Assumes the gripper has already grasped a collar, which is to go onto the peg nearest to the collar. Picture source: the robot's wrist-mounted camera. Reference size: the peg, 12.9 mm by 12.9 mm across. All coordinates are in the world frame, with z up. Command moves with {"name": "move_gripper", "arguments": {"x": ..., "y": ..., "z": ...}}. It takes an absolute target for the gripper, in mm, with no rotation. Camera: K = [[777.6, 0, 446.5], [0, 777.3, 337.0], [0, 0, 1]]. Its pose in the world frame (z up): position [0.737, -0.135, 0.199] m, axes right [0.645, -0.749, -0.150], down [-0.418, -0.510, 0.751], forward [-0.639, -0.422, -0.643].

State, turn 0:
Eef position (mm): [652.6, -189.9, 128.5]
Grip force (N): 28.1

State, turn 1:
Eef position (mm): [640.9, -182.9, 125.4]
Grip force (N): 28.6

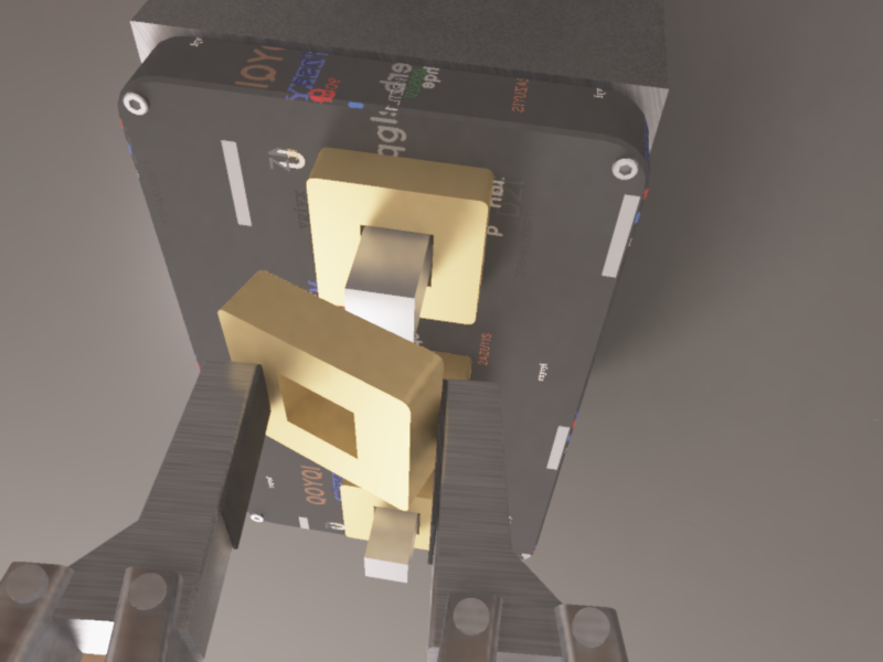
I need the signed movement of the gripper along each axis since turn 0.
[-11.7, 7.0, -3.1]

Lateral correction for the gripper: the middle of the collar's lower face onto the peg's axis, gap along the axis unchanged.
{"name": "move_gripper", "arguments": {"x": 638.6, "y": -186.0, "z": 125.4}}

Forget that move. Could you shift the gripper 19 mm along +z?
{"name": "move_gripper", "arguments": {"x": 640.9, "y": -182.9, "z": 144.4}}
